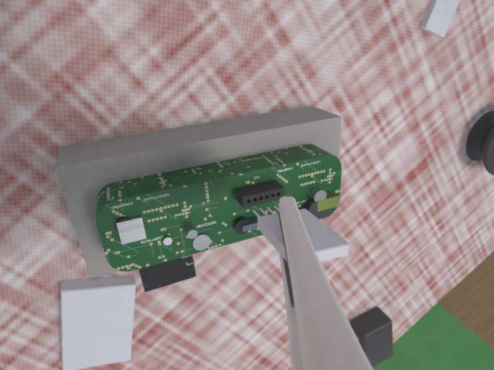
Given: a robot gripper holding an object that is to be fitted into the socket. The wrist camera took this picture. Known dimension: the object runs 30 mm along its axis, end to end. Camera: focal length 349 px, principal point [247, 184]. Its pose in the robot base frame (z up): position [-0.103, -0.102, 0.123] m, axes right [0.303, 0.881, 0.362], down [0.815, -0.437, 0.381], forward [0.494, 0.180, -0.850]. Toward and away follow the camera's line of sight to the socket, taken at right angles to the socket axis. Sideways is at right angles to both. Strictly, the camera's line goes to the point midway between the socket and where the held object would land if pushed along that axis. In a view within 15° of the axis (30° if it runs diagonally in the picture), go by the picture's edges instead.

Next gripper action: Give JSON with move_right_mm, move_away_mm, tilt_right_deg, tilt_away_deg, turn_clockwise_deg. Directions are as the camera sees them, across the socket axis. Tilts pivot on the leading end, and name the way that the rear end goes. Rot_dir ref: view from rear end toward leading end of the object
{"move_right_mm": 0.7, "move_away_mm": 9.8, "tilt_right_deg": -1, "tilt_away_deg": 2, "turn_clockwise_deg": -5}
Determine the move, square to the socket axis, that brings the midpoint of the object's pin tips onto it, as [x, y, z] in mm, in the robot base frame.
[9.0, 4.1, 0.0]
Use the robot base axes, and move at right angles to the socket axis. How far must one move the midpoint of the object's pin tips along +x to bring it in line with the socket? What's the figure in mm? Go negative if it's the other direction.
+9.0
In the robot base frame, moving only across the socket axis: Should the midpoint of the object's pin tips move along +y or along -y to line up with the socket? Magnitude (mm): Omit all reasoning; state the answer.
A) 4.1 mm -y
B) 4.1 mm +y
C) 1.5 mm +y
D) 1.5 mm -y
B
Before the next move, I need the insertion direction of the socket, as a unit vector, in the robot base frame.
[0.00, 0.00, -1.00]
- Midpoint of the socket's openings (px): [264, 197]
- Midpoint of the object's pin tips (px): [271, 207]
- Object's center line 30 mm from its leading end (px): [321, 255]
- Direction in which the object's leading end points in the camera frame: [-0.36, -0.34, 0.87]
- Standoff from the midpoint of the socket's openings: 20.9 mm
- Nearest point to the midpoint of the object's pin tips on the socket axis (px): [288, 223]
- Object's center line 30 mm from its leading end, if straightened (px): [321, 259]
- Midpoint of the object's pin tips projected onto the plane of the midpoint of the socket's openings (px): [247, 183]
